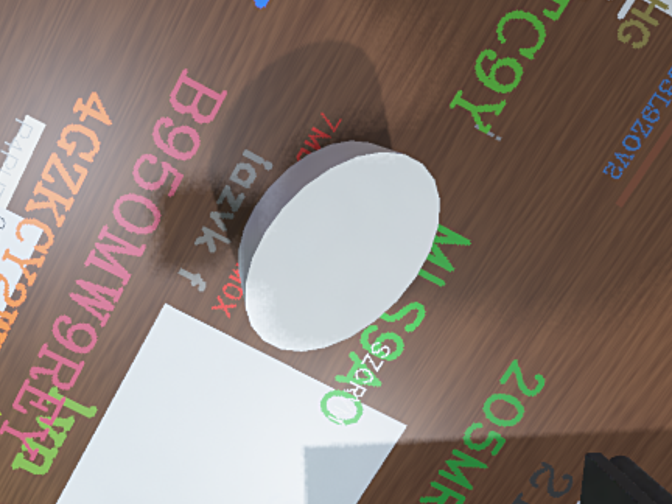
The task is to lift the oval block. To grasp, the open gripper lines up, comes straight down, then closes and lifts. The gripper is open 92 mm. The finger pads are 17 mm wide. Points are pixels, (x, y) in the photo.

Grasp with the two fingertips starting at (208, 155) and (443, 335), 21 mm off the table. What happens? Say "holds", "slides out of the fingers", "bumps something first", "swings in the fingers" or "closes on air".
holds
